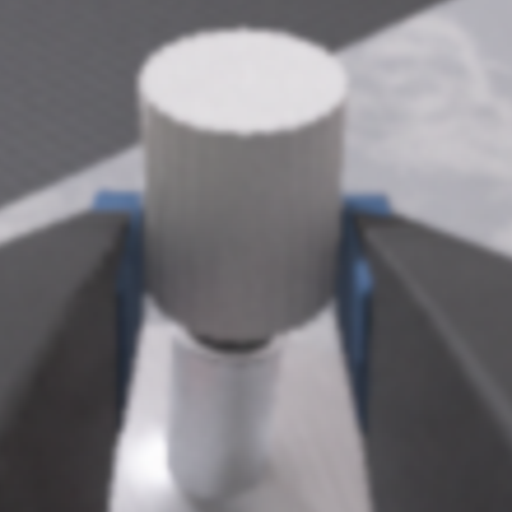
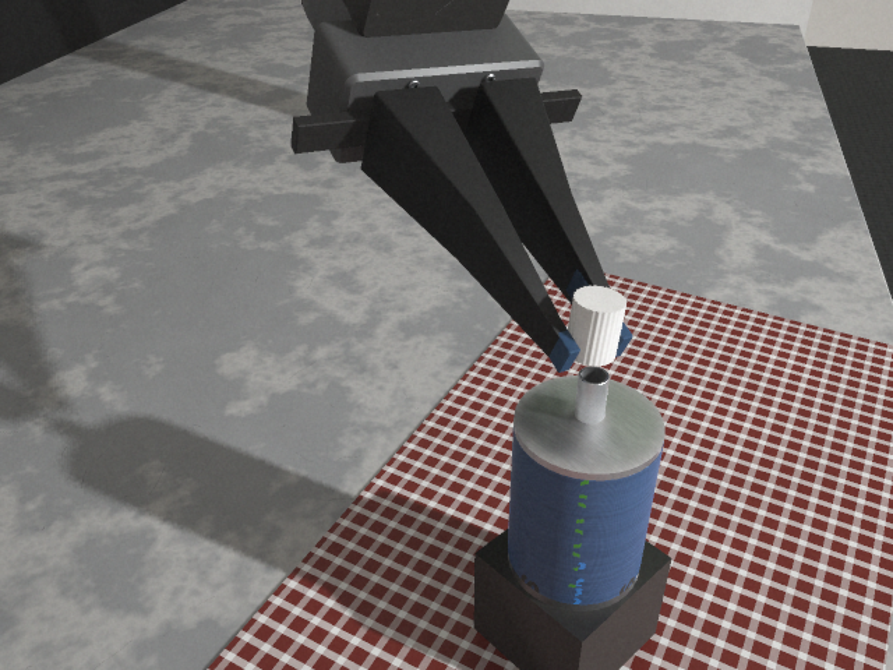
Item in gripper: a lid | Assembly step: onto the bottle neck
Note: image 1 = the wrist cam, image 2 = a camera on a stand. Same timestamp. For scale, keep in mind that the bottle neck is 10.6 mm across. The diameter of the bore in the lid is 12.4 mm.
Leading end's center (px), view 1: (240, 282)
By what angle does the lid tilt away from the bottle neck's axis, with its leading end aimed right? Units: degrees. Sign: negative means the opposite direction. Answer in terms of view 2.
-4
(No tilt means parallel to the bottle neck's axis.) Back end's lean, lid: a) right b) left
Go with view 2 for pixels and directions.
a
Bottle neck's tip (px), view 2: (594, 375)
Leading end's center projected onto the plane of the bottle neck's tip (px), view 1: (232, 349)
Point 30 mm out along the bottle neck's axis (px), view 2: (602, 301)
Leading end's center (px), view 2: (589, 351)
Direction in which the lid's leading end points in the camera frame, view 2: [-0.06, 0.84, 0.54]
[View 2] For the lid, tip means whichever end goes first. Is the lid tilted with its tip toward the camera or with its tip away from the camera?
It's tilted 3° with its tip toward the camera.
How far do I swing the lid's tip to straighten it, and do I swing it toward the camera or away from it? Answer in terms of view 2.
3°, away from the camera
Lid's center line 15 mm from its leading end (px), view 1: (243, 139)
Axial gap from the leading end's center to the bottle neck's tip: 7.8 mm
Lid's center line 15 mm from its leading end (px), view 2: (597, 314)
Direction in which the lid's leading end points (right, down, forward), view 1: [0.00, 0.88, 0.47]
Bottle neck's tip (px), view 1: (230, 327)
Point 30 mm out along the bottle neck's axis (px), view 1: (263, 47)
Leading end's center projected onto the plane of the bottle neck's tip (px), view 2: (587, 370)
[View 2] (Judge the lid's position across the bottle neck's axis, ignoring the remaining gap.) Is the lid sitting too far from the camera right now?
Yes
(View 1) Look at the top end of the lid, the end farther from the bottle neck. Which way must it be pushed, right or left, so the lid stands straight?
Right
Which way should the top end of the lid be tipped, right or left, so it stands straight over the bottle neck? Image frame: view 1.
It should be tipped right.
